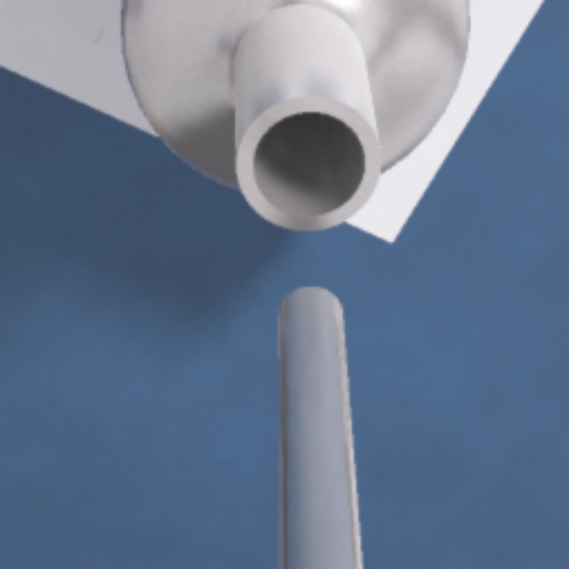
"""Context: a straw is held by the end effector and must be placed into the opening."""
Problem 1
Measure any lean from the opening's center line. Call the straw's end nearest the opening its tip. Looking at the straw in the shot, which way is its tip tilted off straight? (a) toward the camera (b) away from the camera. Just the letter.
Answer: b
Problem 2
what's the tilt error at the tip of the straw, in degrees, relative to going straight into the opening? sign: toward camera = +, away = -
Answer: -5.3°
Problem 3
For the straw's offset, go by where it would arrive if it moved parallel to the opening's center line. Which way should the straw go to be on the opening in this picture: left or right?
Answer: right
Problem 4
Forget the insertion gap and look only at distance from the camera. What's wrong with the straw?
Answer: Too far from the camera.
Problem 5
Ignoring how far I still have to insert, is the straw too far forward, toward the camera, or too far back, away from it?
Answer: It's too far back.
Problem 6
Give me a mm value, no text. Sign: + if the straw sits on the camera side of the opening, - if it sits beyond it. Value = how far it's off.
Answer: -17.0
